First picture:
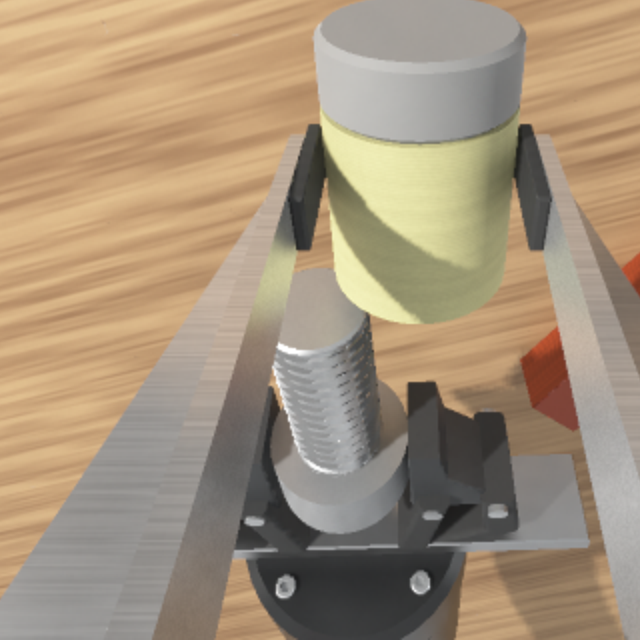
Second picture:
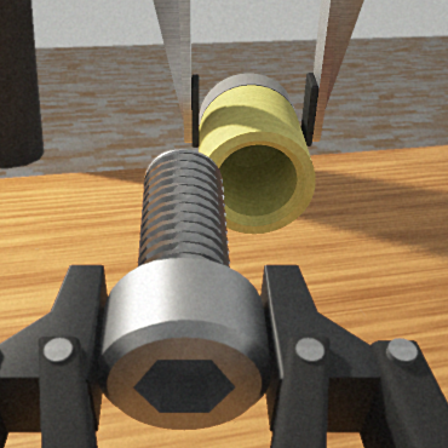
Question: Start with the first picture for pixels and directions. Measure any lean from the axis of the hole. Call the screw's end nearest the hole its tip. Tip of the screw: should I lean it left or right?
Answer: Right.
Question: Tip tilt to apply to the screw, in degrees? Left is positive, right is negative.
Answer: -2°
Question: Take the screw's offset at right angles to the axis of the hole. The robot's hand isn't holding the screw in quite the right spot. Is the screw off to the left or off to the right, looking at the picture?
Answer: It's off to the left.
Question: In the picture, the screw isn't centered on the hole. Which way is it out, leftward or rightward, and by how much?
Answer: Leftward, 20 mm
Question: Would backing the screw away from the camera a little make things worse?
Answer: No
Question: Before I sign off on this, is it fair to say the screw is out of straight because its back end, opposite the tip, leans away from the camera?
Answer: Yes
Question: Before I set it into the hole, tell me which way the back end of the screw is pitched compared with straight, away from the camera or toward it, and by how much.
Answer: Away from the camera by 7°
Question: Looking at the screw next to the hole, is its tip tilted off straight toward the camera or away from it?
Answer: Its tip is tilted off toward the camera.
